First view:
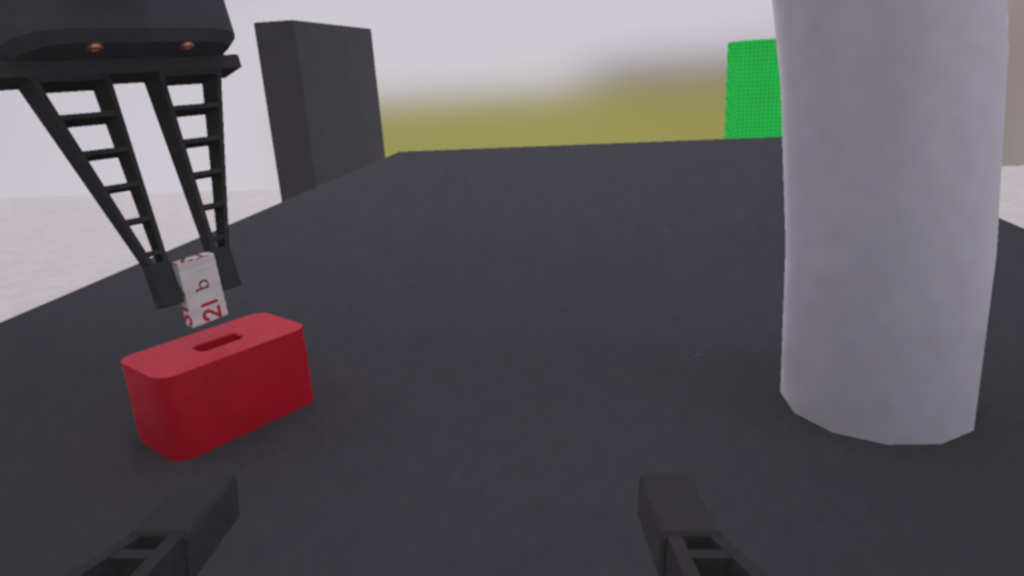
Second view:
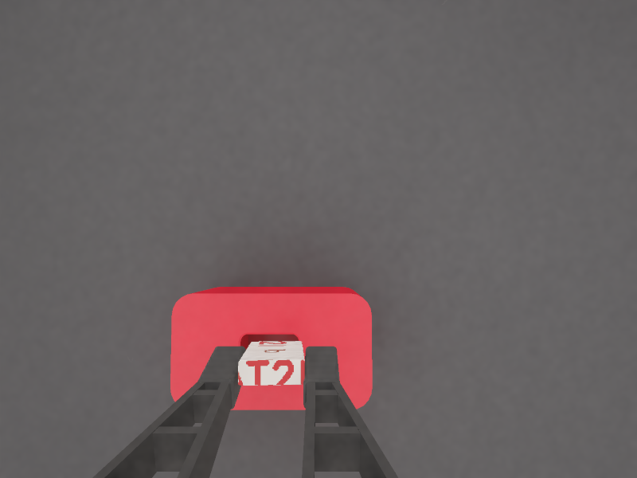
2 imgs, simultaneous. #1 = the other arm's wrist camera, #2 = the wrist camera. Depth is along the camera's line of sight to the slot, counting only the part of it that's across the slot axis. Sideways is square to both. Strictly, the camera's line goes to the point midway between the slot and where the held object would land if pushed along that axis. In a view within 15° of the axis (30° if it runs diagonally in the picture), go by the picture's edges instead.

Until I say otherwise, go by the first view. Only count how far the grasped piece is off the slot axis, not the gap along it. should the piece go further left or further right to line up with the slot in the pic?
further right
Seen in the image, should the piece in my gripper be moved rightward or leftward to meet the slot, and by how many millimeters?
Rightward, 2.4 mm
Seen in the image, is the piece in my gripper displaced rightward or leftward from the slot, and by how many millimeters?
Leftward, 2.4 mm
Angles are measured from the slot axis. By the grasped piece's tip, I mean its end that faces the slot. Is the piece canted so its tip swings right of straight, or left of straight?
Right
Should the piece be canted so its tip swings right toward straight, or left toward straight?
Left
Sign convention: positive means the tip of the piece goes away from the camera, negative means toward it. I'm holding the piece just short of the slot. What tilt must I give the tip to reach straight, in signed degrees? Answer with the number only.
-3
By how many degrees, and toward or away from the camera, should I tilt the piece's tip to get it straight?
3 degrees, toward the camera.
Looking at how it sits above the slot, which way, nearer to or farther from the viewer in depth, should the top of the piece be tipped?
Away from the viewer
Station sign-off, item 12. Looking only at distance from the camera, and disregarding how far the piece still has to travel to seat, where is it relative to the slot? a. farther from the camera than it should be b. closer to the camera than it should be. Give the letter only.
b
